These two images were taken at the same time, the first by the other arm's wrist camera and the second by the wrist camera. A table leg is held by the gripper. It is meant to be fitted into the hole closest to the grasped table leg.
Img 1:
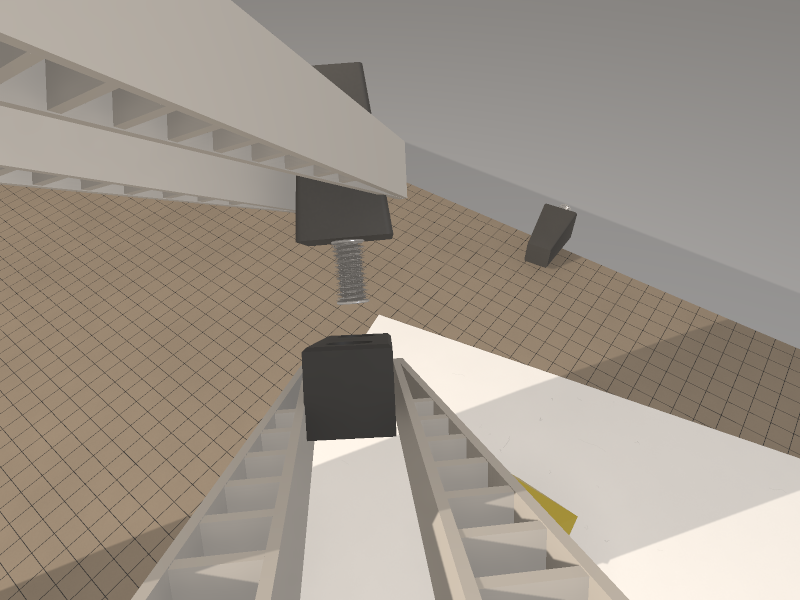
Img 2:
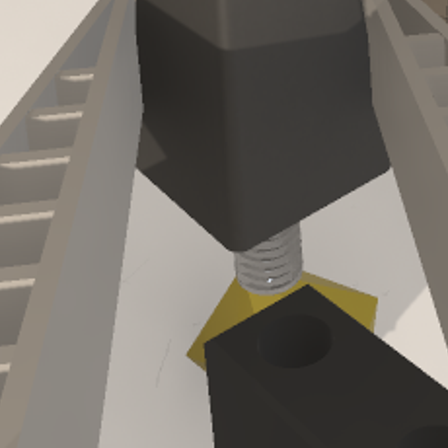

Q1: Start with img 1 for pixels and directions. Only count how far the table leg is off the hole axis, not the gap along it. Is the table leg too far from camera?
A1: Yes

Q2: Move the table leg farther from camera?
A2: No

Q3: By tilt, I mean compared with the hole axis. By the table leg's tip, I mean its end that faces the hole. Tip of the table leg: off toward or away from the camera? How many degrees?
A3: Away, 4°

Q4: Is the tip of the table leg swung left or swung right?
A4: It's swung right.
